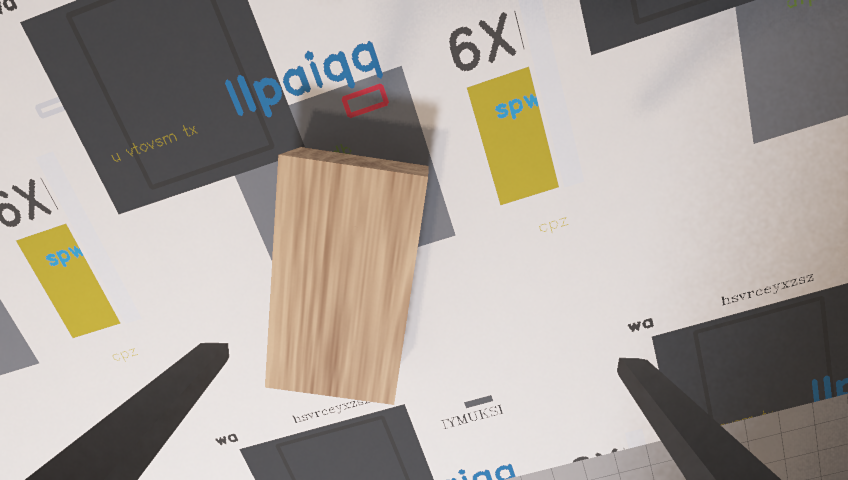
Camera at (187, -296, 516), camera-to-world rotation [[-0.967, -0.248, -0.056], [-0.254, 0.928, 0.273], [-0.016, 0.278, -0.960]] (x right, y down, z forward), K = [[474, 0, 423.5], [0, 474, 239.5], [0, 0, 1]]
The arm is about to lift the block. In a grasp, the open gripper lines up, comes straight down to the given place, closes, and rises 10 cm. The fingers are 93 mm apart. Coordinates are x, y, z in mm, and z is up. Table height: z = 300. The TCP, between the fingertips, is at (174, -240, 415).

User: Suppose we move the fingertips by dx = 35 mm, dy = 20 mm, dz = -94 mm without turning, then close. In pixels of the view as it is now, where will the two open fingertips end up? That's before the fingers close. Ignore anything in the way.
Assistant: (230, 262) and (443, 270)

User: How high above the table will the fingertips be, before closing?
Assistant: 22 mm

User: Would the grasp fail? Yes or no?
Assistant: No
